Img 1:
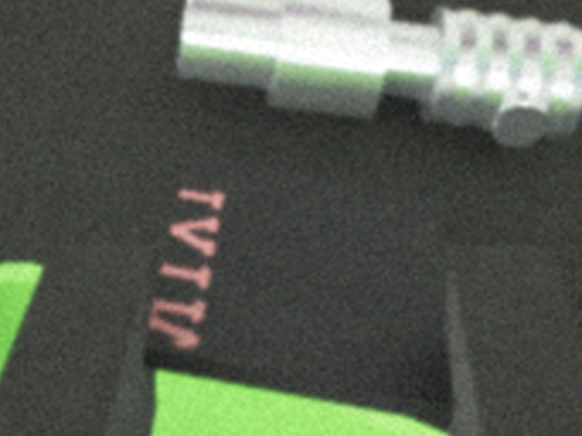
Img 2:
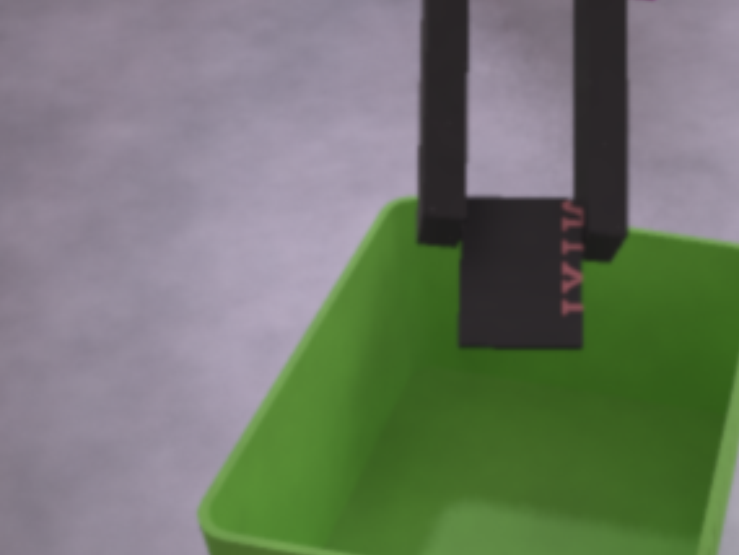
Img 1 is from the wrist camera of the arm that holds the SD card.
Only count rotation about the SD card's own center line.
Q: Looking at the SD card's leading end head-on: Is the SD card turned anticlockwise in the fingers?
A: yes

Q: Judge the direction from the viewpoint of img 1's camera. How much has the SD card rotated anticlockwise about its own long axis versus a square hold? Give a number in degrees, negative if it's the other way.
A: -11.5

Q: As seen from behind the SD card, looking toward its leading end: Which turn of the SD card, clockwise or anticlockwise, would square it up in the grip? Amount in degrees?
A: 11.5° anticlockwise
